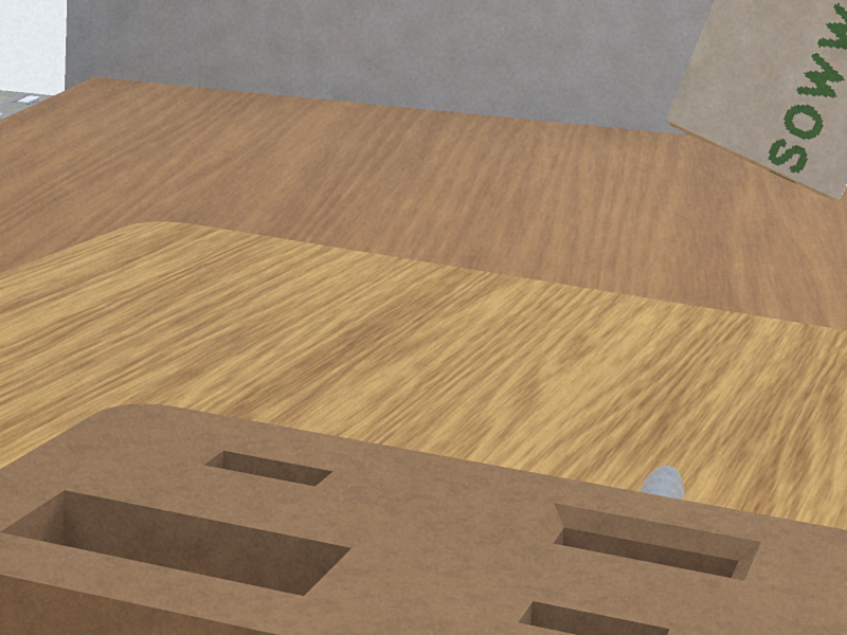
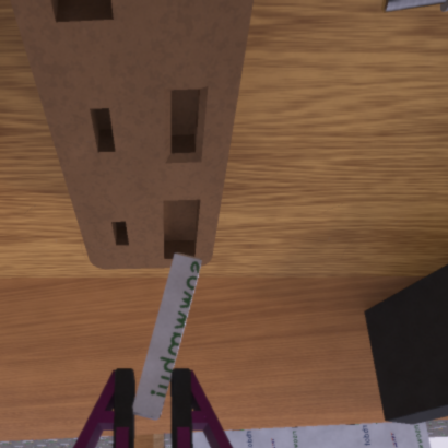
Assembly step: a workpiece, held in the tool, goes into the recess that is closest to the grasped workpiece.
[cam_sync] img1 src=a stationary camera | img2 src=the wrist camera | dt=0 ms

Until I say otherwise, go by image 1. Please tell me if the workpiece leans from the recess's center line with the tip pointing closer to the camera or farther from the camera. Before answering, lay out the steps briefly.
If it were straight, the workpiece would be seen about 81° from end-on
It's seen about 63° from end-on
Its rear end leans 81 - 63 = 18° closer to the camera, so its tip points farther from the camera
Answer: Farther

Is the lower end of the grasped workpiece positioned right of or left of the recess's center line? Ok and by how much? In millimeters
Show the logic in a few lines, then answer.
Tip at (758, 151), recess at (645, 540)
Gap along the axis ≈ 45.4 mm
Pushed straight in, it lands at (707, 551)
Its miss has a component of 63.1 px right
Scale that way ≈ 9.02 px/mm
Offset = 63.1 / 9.02 = 7.0 mm
Answer: Right, 7.0 mm

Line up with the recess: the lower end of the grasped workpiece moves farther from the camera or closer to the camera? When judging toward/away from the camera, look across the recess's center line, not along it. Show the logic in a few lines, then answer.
Image 1: tip at (758, 151), recess at (645, 540)
Image 2: tip at (187, 266), recess at (184, 128)
Let g be the gap along the axis, d the offset away from image 1's camera, and s the offset to the right in image 1
s ≈ 7.0 mm
In image 1 it looks 41.9 mm out along the axis: 0.93 g + 0.37 d - 0.01 s = 41.9
In image 2 it looks -0.5 mm across the axis (right is positive): 1.0 d + 0.08 s = -0.5
Solving: g = 45.6 mm, d = -1.1 mm
Answer: Farther

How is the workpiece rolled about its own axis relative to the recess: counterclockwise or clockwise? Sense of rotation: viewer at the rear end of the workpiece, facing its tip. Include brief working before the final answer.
Across its tip, its midline runs from (679, 115) to (837, 188)
Matched to the recess, that would run from (679, 116) to (838, 186)
So it's rolled about 2° clockwise
Answer: Clockwise

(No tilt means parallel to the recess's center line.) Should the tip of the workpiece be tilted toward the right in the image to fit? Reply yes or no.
yes
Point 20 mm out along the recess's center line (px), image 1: (664, 370)
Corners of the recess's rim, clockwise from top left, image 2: (171, 94), (200, 93), (195, 157), (170, 157)
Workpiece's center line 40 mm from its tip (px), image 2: (151, 399)
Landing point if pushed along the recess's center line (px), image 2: (183, 149)

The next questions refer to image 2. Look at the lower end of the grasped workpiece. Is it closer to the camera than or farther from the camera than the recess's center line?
Farther

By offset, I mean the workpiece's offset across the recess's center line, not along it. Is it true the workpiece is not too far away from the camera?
No
